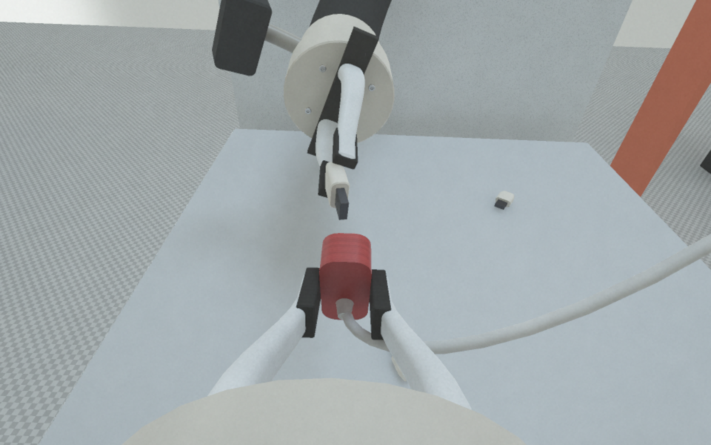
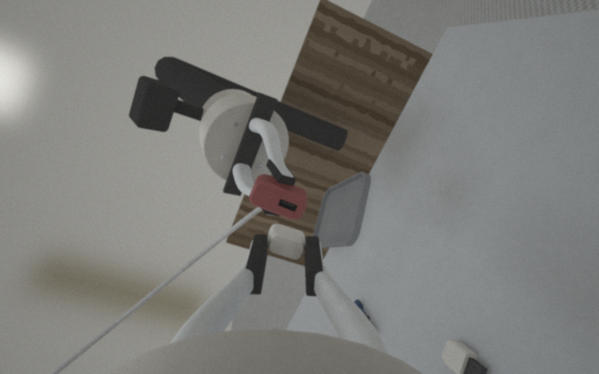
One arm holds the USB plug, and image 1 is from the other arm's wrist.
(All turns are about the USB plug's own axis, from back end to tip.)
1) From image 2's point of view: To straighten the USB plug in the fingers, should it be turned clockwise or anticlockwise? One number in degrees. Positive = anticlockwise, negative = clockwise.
17
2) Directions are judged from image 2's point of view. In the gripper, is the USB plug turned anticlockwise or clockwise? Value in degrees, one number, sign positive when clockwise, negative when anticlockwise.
17
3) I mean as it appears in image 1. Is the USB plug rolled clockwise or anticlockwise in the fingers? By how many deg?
17° anticlockwise
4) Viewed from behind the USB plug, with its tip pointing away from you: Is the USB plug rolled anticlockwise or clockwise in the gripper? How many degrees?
17° clockwise
